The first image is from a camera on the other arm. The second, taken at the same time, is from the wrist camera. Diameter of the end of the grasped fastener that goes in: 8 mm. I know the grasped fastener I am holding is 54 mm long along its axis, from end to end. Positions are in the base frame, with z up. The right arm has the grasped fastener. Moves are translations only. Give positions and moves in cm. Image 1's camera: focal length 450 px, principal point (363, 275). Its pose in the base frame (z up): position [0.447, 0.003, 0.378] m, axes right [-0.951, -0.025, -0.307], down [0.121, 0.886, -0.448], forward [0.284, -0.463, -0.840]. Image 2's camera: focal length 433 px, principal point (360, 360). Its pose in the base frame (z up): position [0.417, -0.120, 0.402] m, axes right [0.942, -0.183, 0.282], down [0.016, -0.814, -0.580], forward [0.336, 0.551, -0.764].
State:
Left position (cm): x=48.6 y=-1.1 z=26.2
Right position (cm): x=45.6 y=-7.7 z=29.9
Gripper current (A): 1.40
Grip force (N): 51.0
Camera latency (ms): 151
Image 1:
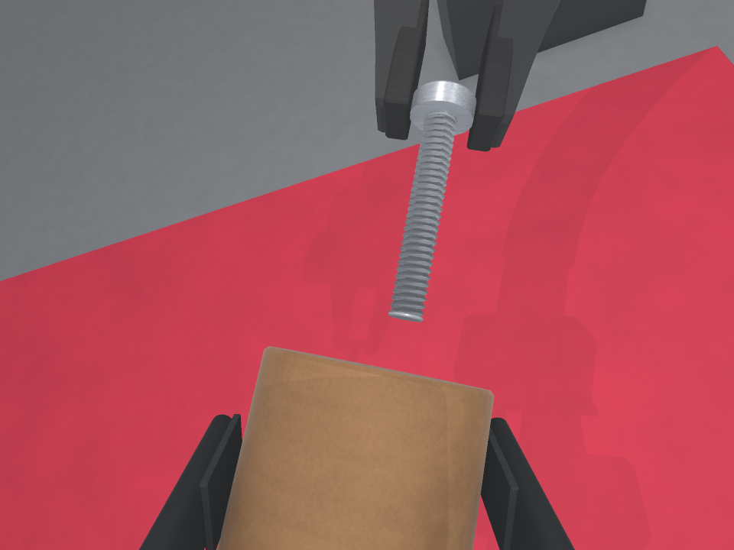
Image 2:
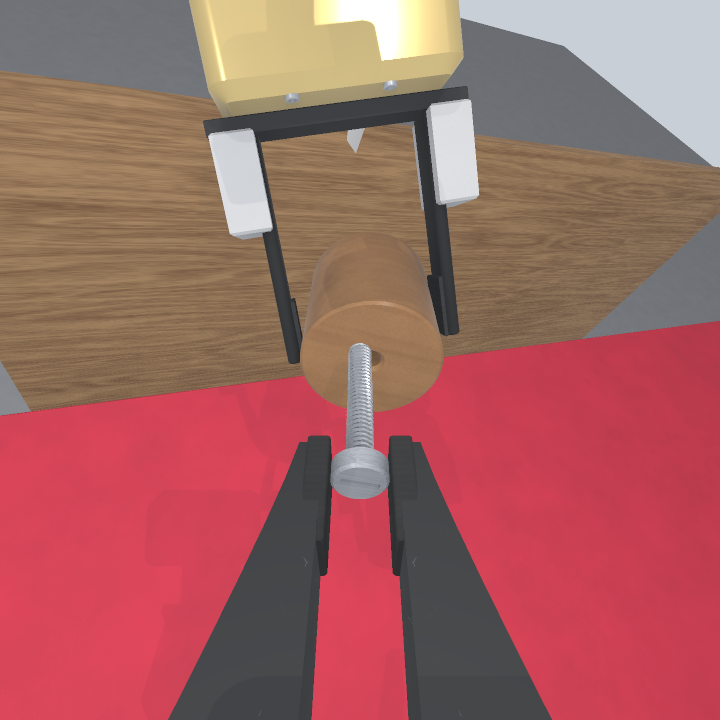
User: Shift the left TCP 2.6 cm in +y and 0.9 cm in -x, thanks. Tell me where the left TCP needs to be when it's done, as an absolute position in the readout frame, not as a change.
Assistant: x=47.7 y=1.5 z=26.2
